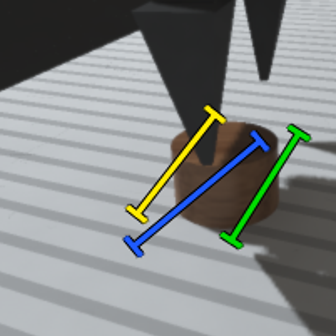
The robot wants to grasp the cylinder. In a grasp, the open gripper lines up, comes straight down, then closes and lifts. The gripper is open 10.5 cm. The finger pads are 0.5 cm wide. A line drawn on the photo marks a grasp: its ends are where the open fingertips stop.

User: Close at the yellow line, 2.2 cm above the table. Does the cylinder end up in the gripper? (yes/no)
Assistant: no
